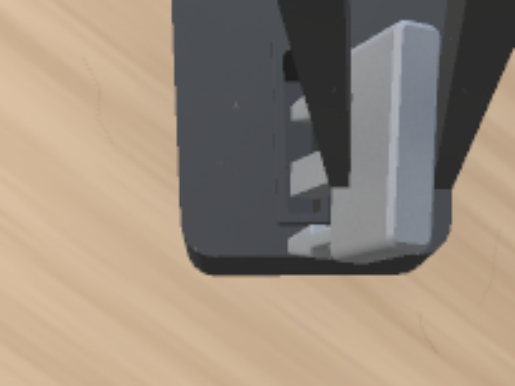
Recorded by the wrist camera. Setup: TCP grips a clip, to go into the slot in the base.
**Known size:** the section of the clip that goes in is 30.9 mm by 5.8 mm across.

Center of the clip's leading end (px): (303, 181)
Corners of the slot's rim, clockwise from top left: (282, 49), (317, 50), (321, 213), (287, 213)

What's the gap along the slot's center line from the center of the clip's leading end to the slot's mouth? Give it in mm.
Unclear when looking along the axis: about 1 to 26 mm. A look from the side would help.
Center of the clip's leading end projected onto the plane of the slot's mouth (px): (298, 197)
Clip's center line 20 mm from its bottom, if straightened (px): (310, 156)

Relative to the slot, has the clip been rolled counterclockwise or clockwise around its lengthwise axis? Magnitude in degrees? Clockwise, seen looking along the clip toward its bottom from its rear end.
2.7° clockwise

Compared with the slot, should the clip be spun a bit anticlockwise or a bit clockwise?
anticlockwise

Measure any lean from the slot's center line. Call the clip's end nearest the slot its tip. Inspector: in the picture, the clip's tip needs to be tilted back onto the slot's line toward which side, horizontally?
Right

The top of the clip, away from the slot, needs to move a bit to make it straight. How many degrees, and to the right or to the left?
21.4° to the left

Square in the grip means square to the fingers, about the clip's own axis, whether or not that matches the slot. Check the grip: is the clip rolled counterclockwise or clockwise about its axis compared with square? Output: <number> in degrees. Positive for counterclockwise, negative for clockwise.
-1.2

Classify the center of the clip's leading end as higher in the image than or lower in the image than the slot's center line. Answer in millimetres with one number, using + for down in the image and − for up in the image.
+13.0

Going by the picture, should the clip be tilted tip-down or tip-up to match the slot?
tip-down

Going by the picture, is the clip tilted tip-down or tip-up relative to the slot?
tip-up
